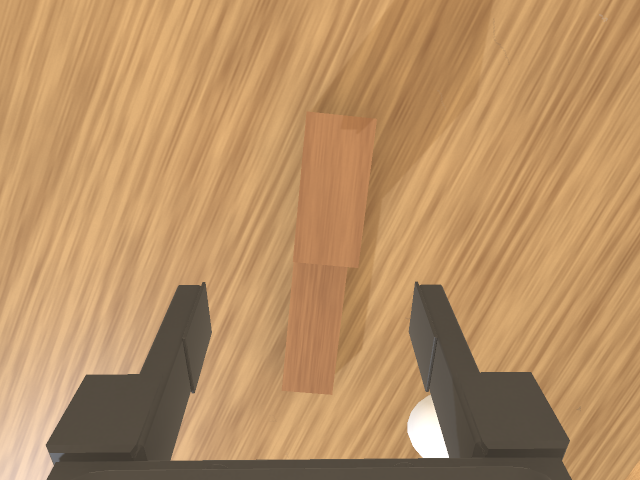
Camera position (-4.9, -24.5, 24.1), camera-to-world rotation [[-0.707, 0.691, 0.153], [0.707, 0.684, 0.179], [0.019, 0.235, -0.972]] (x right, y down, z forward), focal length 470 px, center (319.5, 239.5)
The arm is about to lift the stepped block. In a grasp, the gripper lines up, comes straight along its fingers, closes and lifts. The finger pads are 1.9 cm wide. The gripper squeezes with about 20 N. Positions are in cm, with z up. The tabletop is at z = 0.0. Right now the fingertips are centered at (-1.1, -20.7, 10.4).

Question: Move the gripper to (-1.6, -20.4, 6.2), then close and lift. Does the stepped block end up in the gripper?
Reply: No.
